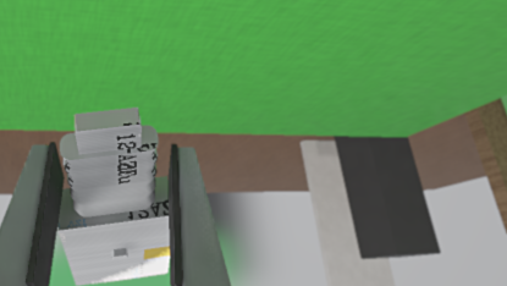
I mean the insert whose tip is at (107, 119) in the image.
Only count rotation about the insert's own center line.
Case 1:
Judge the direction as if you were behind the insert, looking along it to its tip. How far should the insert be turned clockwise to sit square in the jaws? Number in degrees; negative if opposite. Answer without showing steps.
-9
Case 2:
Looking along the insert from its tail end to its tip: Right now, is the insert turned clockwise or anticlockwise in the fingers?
Clockwise
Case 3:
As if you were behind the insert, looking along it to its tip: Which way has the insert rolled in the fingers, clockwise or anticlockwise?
Clockwise
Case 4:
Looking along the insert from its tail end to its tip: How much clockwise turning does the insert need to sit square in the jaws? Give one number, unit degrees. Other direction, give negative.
-9
